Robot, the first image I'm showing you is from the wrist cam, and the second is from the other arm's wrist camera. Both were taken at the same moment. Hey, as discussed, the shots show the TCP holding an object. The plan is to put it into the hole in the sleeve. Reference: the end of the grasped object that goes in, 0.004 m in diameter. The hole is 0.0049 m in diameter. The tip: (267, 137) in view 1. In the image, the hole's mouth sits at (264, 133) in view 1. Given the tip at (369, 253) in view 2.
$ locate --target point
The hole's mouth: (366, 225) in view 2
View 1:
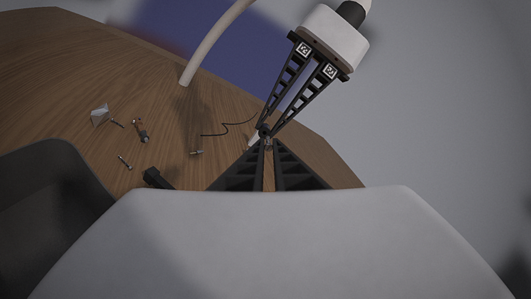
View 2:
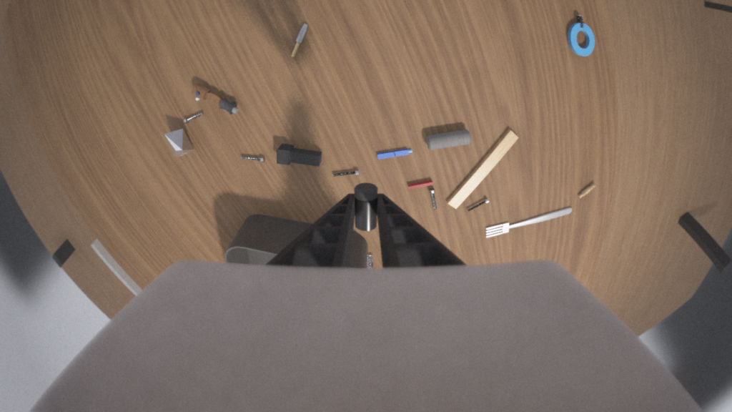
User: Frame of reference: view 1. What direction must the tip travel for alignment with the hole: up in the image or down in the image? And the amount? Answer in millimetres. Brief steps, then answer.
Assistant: Tip at (267, 137), hole at (264, 133)
Gap along the axis ≈ 22.3 mm
Pushed straight in, it lands at (267, 132)
Its miss has a component of 0.4 px up in the image
Scale that way ≈ 0.84 px/mm
Offset = 0.4 / 0.84 = 0.5 mm
Answer: down, 0.5 mm
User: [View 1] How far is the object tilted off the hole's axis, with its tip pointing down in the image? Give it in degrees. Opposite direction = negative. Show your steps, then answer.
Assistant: Tip at (267, 137)
30 mm back along its center line: (268, 147)
If it were straight, that would be at (267, 145)
The difference has a component of 1.8 px down in the image
At about 1.06 px/mm, that's 1.8 / 1.06 = 1.7 mm
Its back end leans asin(1.7 / 30) = 3° that way, so its tip points up in the image
Answer: -3
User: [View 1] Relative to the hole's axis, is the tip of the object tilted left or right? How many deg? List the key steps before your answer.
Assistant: Tip at (267, 137)
30 mm back along its center line: (268, 147)
If it were straight, that would be at (267, 145)
The difference has a component of 0.7 px right
At about 1.1 px/mm, that's 0.7 / 1.1 = 0.6 mm
Its back end leans asin(0.6 / 30) = 1° that way, so its tip points left
Answer: left, 1°
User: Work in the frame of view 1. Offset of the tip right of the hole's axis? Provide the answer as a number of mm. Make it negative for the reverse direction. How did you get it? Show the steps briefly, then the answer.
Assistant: Tip at (267, 137), hole at (264, 133)
Gap along the axis ≈ 22.3 mm
Pushed straight in, it lands at (267, 132)
Its miss has a component of 3.2 px right
Scale that way ≈ 0.86 px/mm
Offset = 3.2 / 0.86 = 3.7 mm
Answer: 3.7
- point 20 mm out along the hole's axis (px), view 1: (264, 137)
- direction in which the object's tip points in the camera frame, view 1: [-0.02, -0.35, 0.93]
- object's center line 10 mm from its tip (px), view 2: (370, 264)
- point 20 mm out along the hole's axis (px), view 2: (366, 248)
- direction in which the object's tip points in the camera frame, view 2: [-0.05, -0.87, -0.49]
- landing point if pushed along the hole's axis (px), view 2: (370, 227)
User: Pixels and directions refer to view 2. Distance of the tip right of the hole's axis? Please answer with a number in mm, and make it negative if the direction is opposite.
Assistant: 2.7
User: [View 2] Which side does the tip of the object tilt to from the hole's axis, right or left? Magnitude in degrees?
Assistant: left, 3°
